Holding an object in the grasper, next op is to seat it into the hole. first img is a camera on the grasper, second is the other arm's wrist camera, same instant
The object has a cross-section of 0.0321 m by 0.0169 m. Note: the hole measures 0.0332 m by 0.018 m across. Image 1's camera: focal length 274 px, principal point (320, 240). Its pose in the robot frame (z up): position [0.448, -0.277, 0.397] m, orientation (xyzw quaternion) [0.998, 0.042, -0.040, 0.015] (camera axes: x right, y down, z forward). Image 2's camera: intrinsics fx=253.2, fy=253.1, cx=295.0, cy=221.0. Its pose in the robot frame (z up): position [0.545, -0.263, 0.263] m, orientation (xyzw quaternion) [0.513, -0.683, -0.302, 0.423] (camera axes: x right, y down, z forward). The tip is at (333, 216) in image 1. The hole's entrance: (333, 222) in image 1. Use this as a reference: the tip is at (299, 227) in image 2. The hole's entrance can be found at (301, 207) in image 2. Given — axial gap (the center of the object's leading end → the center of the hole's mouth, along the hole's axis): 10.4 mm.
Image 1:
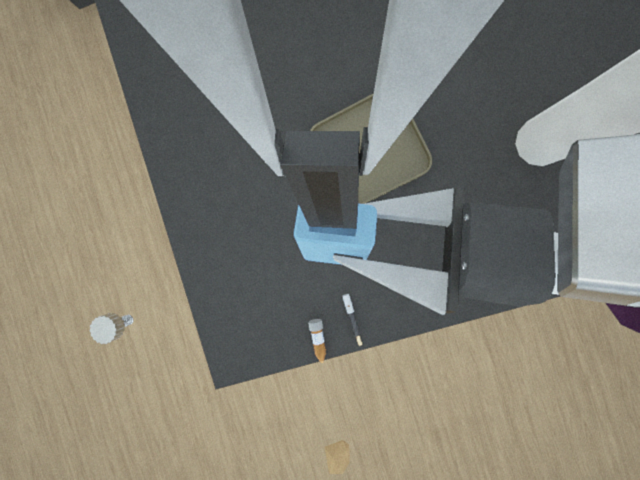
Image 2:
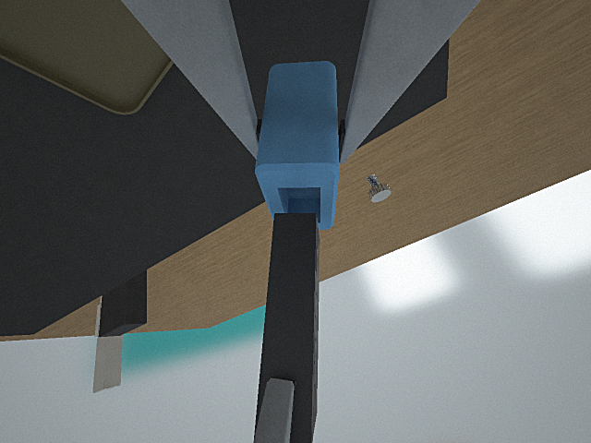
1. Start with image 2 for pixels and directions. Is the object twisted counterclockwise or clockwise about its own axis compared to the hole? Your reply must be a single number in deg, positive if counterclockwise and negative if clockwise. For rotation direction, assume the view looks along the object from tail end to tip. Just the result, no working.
2

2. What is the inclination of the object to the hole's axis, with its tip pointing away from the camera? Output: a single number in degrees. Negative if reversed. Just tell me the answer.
-4

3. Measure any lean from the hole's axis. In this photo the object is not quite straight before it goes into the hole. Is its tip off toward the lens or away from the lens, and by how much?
Toward the lens, 4°

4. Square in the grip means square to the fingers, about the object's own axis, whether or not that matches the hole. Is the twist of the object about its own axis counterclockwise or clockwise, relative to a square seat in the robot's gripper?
clockwise

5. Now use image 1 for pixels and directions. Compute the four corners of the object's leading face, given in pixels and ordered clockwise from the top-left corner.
(311, 203), (358, 205), (356, 229), (308, 226)

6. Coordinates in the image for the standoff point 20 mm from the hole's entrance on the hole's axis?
(333, 211)

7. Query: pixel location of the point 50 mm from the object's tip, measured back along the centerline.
(326, 177)

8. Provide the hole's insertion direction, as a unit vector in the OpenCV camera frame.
[0.05, 0.29, 0.96]

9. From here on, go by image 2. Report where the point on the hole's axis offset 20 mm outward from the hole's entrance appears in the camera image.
(299, 247)

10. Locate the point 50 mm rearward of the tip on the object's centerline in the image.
(293, 349)

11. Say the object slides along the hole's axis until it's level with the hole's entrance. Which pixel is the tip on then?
(300, 207)

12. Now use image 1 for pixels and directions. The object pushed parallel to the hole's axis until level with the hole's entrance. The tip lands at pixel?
(333, 221)

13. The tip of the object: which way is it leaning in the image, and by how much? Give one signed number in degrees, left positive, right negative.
-4°
